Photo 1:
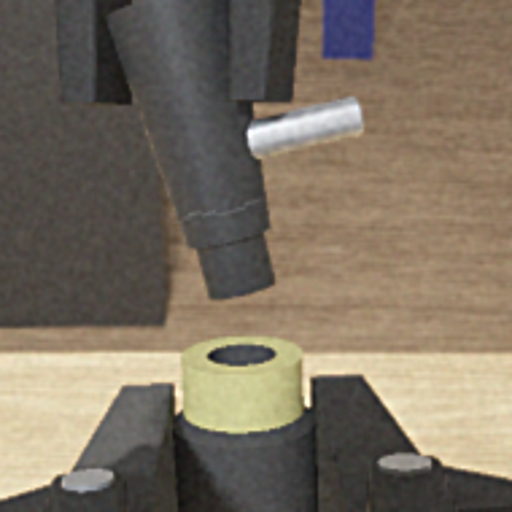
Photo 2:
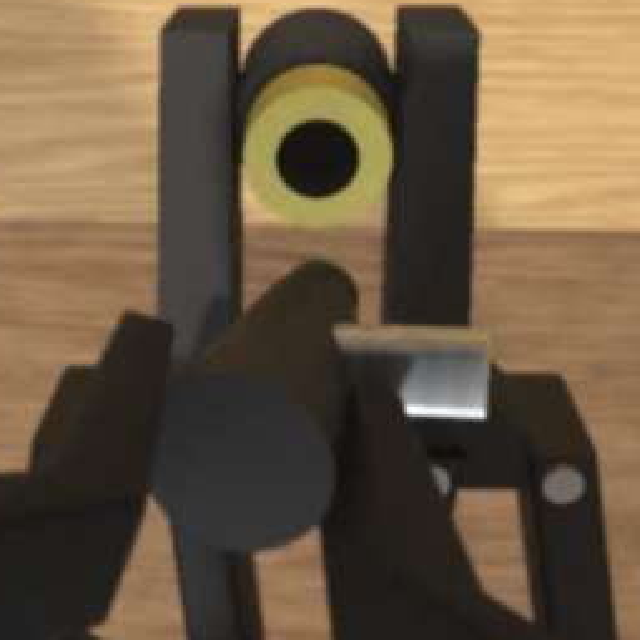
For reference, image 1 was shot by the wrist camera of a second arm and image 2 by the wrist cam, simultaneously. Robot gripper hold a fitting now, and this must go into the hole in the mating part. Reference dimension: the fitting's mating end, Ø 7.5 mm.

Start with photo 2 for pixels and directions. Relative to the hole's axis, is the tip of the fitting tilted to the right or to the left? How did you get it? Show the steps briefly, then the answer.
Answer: Tip at x=320, y=296
30 mm back along its center line: x=240, y=454
If it were straight, that would be at x=325, y=505
The difference has a component of 83.1 px to the left
At about 14.31 px/mm, that's 83.1 / 14.31 = 5.8 mm
Its back end leans asin(5.8 / 30) = 11° that way, so its tip points to the right
=> Right
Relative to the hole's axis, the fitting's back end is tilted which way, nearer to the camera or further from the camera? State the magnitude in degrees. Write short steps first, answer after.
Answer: Tip at x=320, y=296
30 mm back along its center line: x=240, y=454
If it were straight, that would be at x=325, y=505
The difference has a component of 45.2 px nearer to the camera
At about 11.19 px/mm, that's 45.2 / 11.19 = 4.0 mm
Its back end leans asin(4.0 / 30) = 8° that way, so its tip points further from the camera
=> Nearer, 8 degrees
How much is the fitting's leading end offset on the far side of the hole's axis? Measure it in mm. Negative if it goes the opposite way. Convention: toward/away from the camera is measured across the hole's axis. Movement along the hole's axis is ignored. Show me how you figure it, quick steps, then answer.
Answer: Photo 2: tip at x=320, y=296, hole at x=317, y=159
Photo 1: tip at x=242, y=291, hole at x=241, y=354
Let g be the gap along the axis, d the offset away from photo 2's camera, and s the offset to the right in photo 2
s ≈ -0.1 mm
In photo 2 it looks 12.6 mm out along the axis: 0.38 g + 0.93 d = 12.6
In photo 1 it looks 6.7 mm out along the axis: 0.95 g - 0.32 d + 0.01 s = 6.7
Solving: g = 10.2 mm, d = 9.4 mm
=> +9.4
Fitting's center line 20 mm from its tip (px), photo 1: x=197, y=108
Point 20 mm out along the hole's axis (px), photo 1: x=234, y=185
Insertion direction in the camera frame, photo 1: [0.04, 0.93, 0.35]
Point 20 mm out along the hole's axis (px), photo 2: x=319, y=254
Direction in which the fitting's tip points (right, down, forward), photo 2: [0.25, -0.42, 0.88]
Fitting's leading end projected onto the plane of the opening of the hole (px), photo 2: x=319, y=246
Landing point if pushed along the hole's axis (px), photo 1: x=246, y=381
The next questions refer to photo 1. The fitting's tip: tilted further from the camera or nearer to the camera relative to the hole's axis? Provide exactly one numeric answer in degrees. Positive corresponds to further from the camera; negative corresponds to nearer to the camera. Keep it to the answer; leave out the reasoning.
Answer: -7
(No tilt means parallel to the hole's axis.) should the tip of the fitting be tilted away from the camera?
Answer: yes
